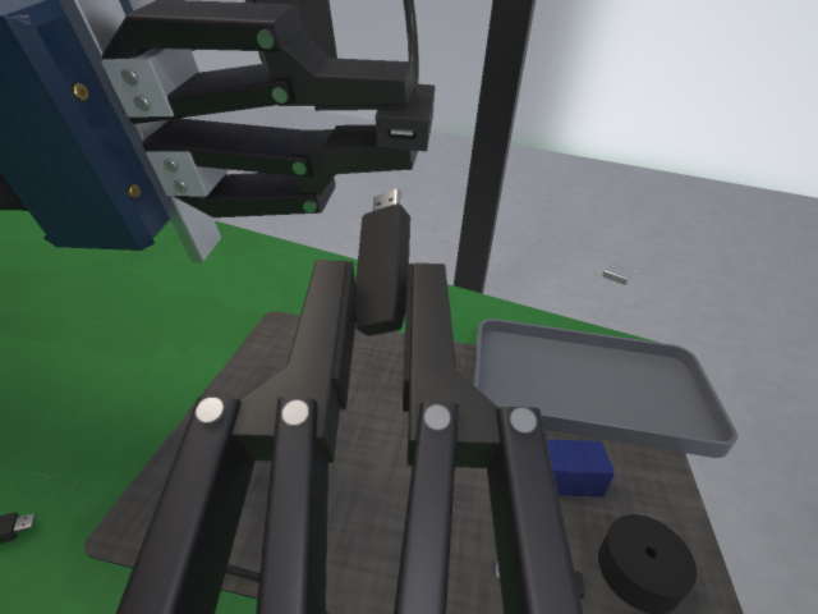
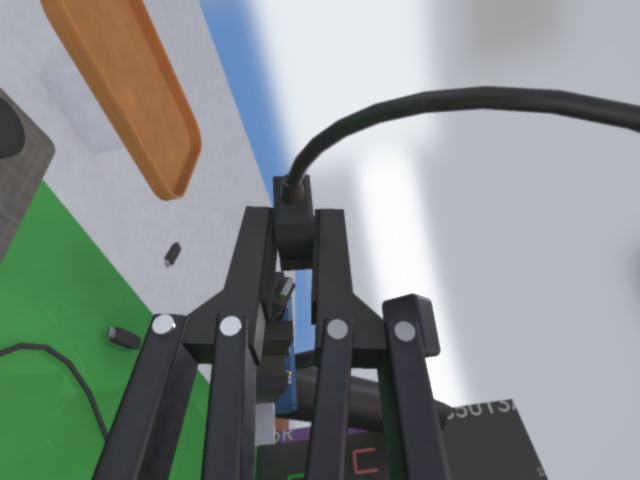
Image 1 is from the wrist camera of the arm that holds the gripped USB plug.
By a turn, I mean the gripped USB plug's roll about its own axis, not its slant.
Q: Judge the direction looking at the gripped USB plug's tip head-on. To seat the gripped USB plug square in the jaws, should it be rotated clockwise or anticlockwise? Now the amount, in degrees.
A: anticlockwise, 28°
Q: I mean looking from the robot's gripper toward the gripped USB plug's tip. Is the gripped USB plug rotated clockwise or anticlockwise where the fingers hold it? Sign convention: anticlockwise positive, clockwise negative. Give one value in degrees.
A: 28
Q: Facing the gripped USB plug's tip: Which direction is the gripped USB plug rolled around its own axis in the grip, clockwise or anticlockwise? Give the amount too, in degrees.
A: clockwise, 28°
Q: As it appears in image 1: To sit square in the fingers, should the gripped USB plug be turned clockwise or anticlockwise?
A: clockwise
